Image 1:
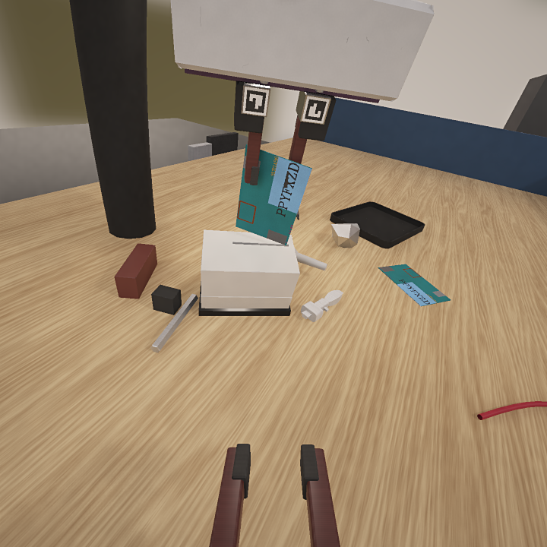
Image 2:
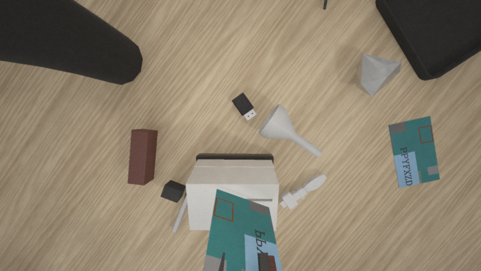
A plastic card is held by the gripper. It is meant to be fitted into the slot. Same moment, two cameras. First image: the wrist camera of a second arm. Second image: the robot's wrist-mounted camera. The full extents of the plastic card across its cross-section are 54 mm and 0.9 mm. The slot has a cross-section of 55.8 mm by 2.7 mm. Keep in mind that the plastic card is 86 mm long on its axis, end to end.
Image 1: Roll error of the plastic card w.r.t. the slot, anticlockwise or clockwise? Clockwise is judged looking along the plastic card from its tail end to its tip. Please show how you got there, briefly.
Across its tip, its midline runs from (236, 226) to (285, 245)
Matched to the slot, that would run from (234, 234) to (285, 237)
So it's rolled about 24° clockwise
Answer: clockwise
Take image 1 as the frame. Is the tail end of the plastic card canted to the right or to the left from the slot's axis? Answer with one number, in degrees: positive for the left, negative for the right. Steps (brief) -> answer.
Tip at (260, 235)
50 mm back along its center line: (270, 194)
If it were straight, that would be at (268, 192)
The difference has a component of 2.1 px to the right
At about 1.16 px/mm, that's 2.1 / 1.16 = 1.8 mm
Its tail end leans asin(1.8 / 50) = 2° that way, so its tip points to the left
Answer: -2
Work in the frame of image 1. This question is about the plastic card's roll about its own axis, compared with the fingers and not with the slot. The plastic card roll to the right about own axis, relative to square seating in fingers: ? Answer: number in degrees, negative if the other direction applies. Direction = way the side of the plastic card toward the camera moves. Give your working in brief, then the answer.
Across its tip, its midline runs from (236, 226) to (285, 245)
Square in the fingers, that would run from (234, 234) to (285, 237)
So it's rolled about 24° to the left
Answer: -24
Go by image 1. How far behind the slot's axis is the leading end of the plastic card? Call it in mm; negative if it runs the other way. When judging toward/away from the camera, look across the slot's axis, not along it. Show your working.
Image 1: tip at (260, 235), slot at (261, 244)
Image 2: tip at (243, 198), slot at (243, 200)
Let g be the gap along the axis, d the offset away from image 1's camera, and s the offset to the right in image 1
s ≈ -1.7 mm
In image 1 it looks 7.9 mm out along the axis: 0.74 g + 0.67 d = 7.9
In image 2 it looks -1.4 mm out along the axis: 0.57 g - 0.8 d + 0.17 s = -1.4
Solving: g = 5.7 mm, d = 5.5 mm
Answer: +5.5
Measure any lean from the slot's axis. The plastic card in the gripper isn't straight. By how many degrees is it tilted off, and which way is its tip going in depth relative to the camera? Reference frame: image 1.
4°, tip away from the camera
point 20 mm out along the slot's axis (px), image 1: (264, 228)
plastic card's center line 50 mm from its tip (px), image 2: (245, 244)
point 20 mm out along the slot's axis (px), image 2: (243, 213)
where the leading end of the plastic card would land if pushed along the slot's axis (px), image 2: (243, 195)
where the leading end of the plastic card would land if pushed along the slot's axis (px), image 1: (260, 240)
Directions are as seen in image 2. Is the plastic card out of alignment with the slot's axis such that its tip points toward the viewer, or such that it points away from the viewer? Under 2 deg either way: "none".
toward
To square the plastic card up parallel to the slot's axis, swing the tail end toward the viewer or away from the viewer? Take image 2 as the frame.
toward
